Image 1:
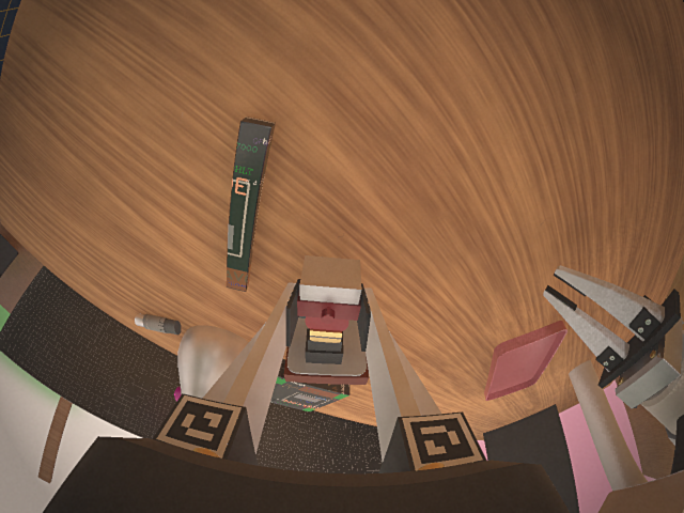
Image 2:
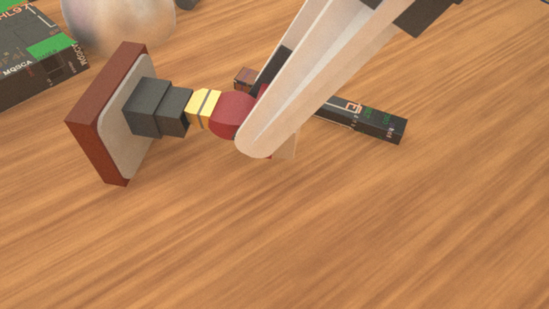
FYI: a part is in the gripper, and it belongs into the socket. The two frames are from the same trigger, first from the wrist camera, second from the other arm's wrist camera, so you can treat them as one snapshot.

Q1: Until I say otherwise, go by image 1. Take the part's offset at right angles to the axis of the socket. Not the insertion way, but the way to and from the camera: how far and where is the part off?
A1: 5.3 mm too close to the camera
